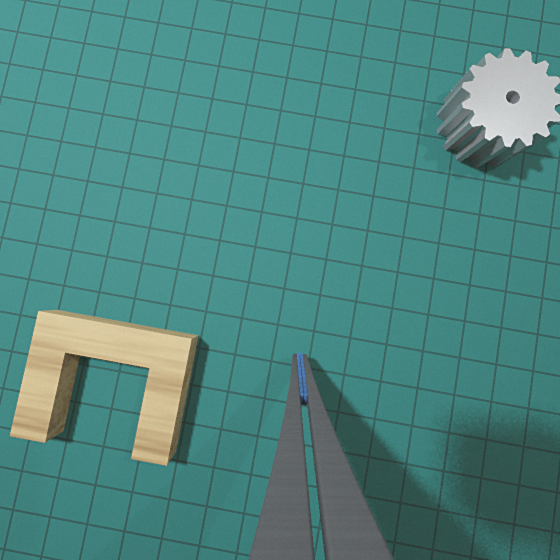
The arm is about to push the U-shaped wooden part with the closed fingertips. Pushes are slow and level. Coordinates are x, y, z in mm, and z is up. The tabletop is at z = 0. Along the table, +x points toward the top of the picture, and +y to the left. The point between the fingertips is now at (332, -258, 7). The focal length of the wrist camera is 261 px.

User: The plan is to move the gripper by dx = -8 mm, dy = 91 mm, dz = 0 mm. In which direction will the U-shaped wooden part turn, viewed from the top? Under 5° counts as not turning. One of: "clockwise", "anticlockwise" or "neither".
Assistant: neither

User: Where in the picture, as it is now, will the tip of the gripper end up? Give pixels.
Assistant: (121, 372)

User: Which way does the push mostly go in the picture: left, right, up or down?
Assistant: left

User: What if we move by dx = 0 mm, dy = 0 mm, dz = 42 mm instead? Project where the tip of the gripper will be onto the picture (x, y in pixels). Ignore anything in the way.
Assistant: (308, 386)

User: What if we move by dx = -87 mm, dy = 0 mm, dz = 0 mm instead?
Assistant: (300, 536)
